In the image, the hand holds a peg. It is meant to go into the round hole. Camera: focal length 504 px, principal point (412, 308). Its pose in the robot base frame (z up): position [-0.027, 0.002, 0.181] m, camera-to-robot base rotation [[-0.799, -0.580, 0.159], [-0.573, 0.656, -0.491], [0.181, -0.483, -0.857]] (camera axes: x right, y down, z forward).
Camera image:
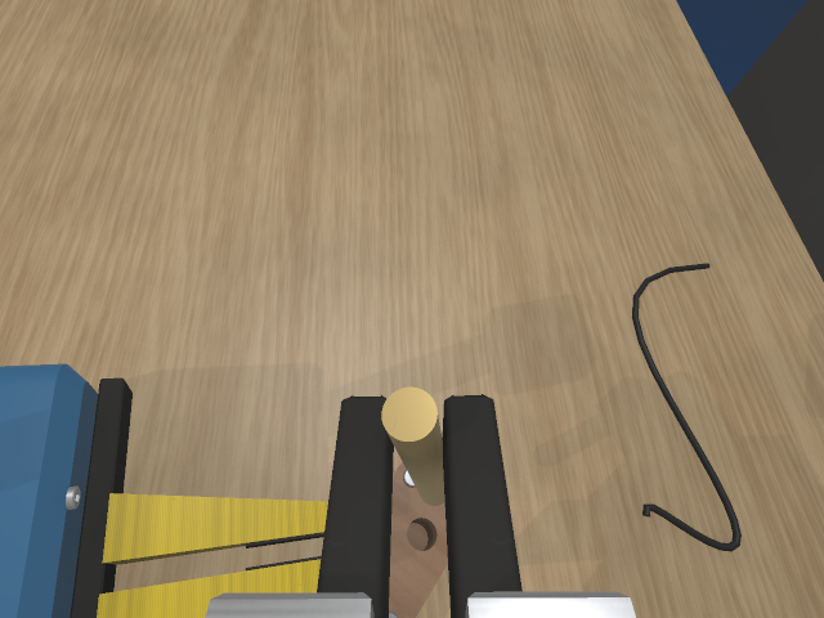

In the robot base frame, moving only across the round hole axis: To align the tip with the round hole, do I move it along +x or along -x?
-x
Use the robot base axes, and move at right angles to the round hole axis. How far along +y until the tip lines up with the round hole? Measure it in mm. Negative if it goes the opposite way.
5
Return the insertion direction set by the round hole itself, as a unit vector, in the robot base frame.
[0.00, 0.00, -1.00]
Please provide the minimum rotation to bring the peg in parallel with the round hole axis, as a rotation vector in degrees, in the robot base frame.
[10, -13, 0]
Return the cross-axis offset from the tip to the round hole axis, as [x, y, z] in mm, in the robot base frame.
[-6.8, 5.1, 0.0]
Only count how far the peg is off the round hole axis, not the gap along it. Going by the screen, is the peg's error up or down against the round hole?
The error is up on the screen.
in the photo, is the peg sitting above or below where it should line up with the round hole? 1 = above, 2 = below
1
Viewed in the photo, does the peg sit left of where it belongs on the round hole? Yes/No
Yes
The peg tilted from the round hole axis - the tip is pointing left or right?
Right
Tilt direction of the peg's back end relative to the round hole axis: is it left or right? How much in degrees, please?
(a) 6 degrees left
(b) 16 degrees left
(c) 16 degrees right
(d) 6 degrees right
b
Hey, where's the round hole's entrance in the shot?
(422, 534)
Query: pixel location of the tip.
(434, 489)
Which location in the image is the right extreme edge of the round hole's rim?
(436, 534)
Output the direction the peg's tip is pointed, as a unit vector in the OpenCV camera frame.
[0.10, 0.48, 0.87]
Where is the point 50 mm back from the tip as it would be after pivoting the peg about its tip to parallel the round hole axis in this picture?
(496, 439)
